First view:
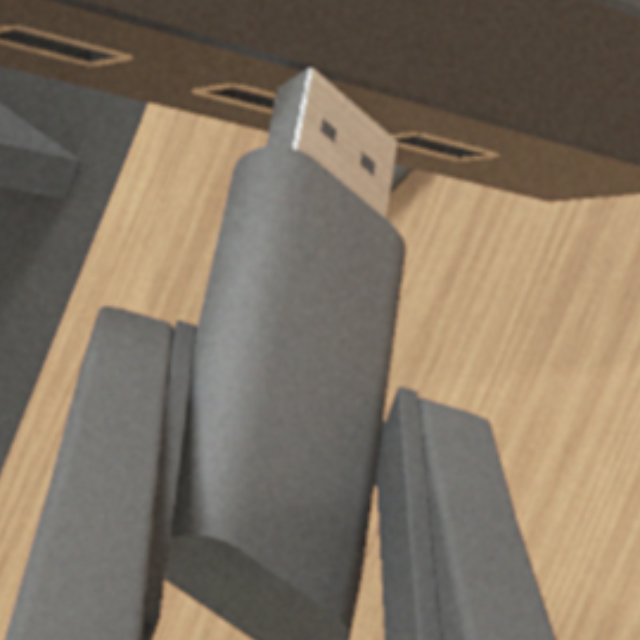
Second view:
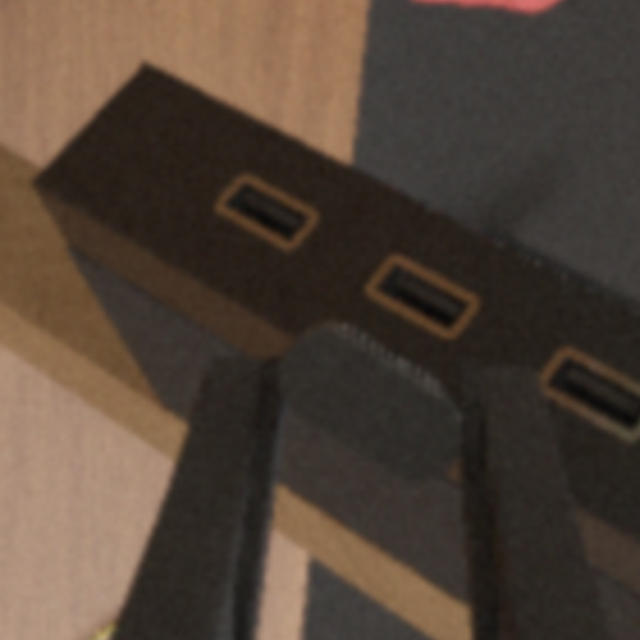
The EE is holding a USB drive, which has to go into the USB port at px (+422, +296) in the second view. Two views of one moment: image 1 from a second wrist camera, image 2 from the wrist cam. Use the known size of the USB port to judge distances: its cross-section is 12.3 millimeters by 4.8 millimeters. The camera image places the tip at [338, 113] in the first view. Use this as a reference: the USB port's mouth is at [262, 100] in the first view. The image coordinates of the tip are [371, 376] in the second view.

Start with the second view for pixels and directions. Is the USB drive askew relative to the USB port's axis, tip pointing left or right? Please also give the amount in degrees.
0°
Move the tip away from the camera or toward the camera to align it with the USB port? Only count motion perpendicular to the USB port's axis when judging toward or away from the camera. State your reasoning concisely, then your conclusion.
The second view: tip at [371, 376], USB port at [422, 296]
The first view: tip at [338, 113], USB port at [262, 100]
Let g be the gap along the axis, d the offset away from the second view's camera, and s the offset to the right in the second view
s ≈ -9.2 mm
In the second view it looks -7.3 mm out along the axis: 0.54 g + 0.84 d + 0.03 s = -7.3
In the first view it looks 0.8 mm out along the axis: 0.98 g + 0.2 d + 0.04 s = 0.8
Solving: g = 3.3 mm, d = -10.5 mm
So: away
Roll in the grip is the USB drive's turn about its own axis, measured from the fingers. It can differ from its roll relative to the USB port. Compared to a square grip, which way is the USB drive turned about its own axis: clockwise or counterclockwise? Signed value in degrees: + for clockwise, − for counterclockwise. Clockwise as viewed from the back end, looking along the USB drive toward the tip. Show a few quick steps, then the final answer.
Across its tip, its midline runs from [330, 350] to [414, 402]
Square in the fingers, that would run from [322, 374] to [421, 378]
So it's rolled about 30° clockwise
So: +30
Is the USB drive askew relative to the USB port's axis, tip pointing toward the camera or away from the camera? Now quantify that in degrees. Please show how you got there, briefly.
Tip at [371, 376]
50 mm back along its center line: [370, 406]
If it were straight, that would be at [273, 130]
The difference has a component of 240.9 px toward the camera
At about 8.68 px/mm, that's 240.9 / 8.68 = 27.8 mm
Its back end leans asin(27.8 / 50) = 34° that way, so its tip points away from the camera
So: away, 34°
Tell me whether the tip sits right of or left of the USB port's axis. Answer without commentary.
left
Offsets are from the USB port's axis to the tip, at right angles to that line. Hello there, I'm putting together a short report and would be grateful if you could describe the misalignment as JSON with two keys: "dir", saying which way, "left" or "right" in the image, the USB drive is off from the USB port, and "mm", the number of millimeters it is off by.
{"dir": "left", "mm": 9.2}
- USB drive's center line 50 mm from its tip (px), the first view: [255, 576]
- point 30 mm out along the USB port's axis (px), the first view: [242, 405]
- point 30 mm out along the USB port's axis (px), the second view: [377, 158]
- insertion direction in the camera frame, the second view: [0.20, 0.62, 0.76]
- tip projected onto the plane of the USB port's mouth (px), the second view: [377, 389]
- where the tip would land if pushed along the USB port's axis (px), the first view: [340, 79]
